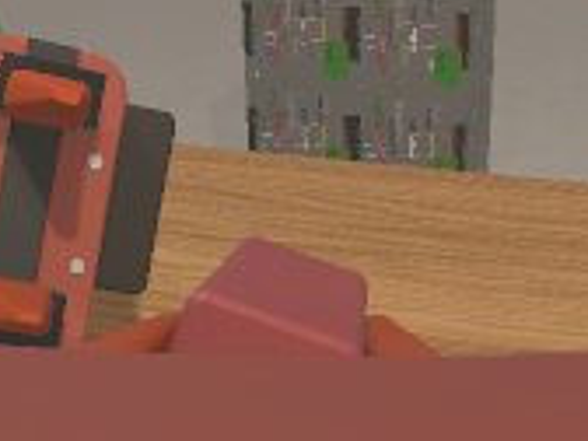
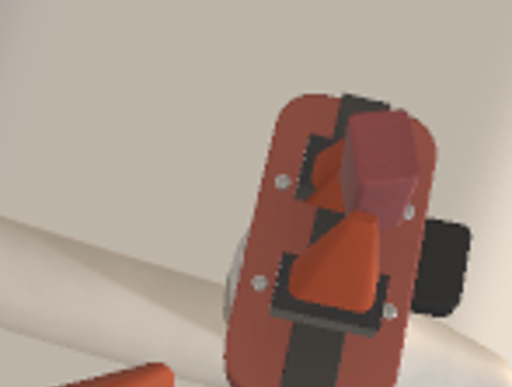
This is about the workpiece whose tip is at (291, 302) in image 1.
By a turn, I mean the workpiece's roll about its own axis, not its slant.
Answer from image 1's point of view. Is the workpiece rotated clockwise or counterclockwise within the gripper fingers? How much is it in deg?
20° clockwise
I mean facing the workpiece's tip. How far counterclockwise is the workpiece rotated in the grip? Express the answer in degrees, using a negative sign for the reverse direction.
+20
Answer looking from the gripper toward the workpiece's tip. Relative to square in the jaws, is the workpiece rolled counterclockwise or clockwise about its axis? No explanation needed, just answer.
Clockwise
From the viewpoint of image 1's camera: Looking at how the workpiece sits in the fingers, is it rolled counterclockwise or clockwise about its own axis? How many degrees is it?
20° clockwise
